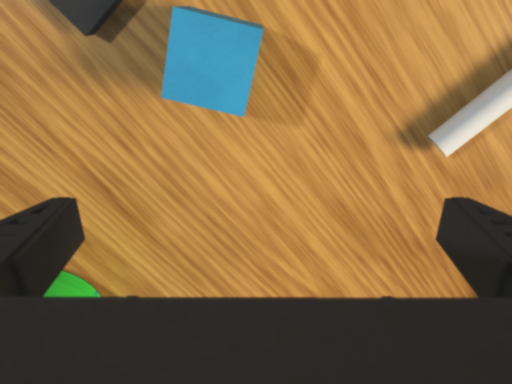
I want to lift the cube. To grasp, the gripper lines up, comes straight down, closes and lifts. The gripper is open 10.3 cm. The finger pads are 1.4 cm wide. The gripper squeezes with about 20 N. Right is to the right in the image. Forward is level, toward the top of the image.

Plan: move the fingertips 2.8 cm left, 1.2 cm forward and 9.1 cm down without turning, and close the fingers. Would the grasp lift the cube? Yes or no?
Yes
